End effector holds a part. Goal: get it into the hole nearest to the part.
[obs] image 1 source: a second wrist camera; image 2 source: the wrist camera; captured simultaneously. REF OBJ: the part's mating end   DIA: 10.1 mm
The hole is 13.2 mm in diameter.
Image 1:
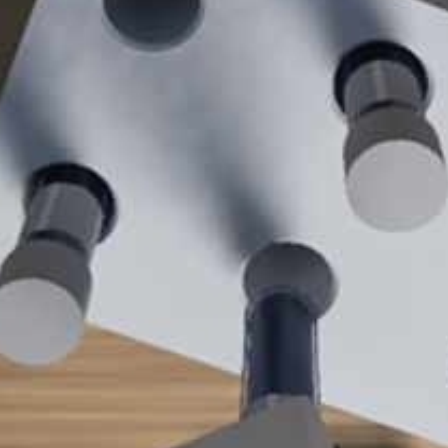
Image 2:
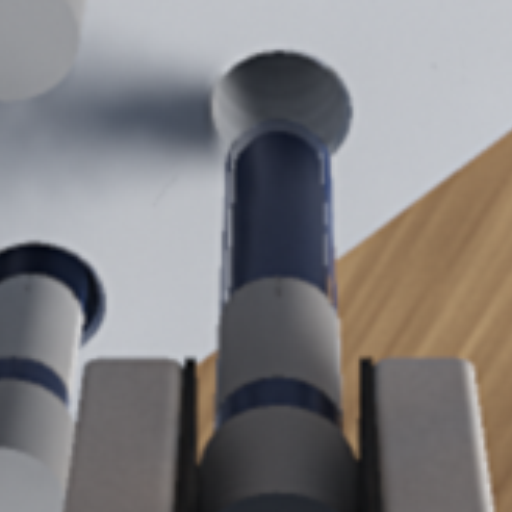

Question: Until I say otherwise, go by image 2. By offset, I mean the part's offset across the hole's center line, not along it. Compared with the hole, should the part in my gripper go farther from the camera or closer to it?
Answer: It should go closer to the camera.
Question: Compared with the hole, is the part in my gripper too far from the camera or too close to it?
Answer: It's too far from the camera.
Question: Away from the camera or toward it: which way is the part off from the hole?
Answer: away
